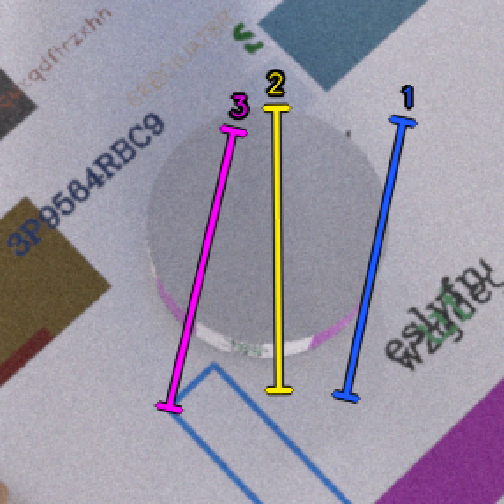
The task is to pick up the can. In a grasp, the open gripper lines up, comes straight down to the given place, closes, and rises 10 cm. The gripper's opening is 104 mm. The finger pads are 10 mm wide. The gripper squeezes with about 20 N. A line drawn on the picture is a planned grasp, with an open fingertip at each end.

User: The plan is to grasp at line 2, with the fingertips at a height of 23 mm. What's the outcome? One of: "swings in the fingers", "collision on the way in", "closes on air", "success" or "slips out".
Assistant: success
